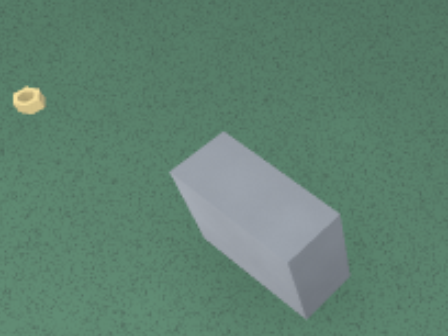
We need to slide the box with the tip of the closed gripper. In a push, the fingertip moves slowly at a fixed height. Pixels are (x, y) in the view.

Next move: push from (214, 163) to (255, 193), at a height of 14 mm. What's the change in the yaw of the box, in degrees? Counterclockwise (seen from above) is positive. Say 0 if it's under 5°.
-19
